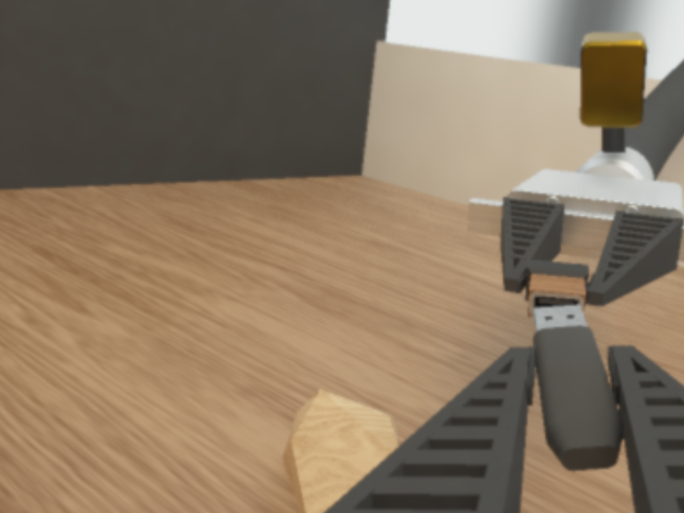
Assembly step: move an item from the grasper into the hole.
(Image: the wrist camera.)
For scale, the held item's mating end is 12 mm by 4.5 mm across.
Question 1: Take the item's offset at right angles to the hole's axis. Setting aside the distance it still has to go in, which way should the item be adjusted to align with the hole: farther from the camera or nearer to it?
Farther

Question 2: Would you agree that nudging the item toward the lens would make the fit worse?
Yes

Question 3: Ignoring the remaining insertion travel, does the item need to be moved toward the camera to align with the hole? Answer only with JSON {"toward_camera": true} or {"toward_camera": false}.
{"toward_camera": false}

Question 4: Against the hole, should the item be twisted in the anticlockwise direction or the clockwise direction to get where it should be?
clockwise

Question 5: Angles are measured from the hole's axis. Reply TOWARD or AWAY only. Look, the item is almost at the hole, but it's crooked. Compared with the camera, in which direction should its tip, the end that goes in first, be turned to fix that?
AWAY

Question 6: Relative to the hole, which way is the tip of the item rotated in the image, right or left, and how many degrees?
Left, 7 degrees
